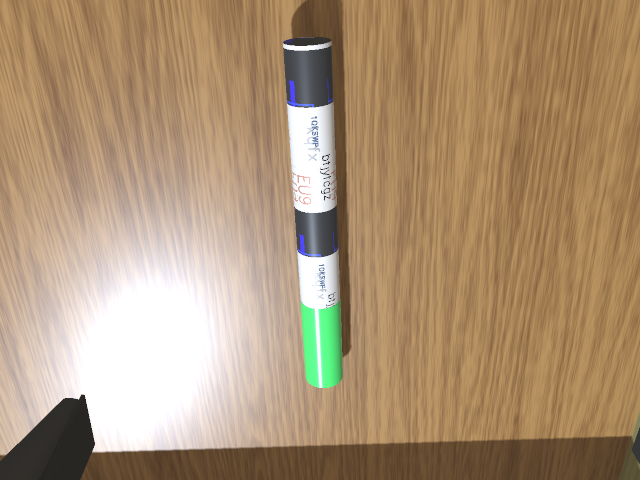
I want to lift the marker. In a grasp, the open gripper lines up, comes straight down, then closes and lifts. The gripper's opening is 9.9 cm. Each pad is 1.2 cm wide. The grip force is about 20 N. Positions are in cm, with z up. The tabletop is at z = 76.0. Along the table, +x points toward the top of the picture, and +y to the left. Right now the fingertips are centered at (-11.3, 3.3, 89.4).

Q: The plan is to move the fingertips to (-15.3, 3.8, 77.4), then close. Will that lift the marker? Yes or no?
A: No

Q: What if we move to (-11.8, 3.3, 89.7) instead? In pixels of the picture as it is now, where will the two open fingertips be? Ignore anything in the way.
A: (83, 451) and (636, 457)

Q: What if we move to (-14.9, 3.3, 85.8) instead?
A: (160, 422) and (541, 427)

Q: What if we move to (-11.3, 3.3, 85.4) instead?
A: (145, 297) and (561, 302)

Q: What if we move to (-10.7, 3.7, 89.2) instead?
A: (63, 386) and (622, 392)

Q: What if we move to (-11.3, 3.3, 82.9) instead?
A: (168, 247) and (530, 252)

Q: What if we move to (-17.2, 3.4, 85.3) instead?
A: (167, 468) and (516, 472)
